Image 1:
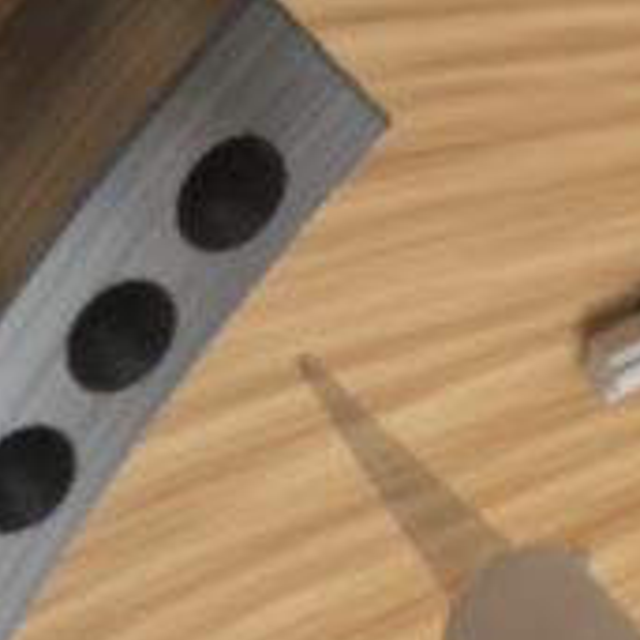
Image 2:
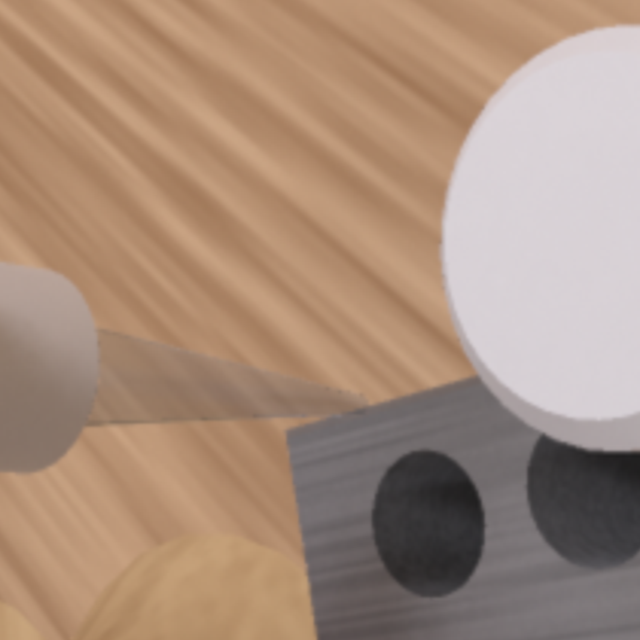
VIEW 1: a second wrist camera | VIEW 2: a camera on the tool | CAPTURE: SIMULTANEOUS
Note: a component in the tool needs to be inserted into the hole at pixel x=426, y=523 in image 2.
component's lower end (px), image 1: (302, 359)
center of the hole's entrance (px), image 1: (232, 194)
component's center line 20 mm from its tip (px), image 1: (404, 483)
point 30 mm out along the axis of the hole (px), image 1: (385, 337)
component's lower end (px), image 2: (361, 404)
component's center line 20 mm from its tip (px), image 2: (195, 387)
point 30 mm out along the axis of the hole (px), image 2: (178, 534)
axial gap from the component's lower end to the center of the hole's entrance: 14.7 mm
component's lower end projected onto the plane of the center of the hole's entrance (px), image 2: (474, 407)
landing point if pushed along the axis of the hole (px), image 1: (235, 291)
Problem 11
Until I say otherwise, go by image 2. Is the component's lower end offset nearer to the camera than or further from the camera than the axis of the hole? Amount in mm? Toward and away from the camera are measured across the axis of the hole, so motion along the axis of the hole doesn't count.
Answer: 5.9 mm nearer
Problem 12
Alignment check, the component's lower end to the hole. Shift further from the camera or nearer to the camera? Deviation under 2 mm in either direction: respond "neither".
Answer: further
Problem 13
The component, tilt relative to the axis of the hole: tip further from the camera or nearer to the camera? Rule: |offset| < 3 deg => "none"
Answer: further
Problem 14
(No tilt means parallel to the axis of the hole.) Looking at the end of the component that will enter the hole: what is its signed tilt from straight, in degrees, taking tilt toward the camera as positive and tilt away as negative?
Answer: -4°
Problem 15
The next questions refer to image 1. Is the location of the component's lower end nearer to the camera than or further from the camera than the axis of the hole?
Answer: further
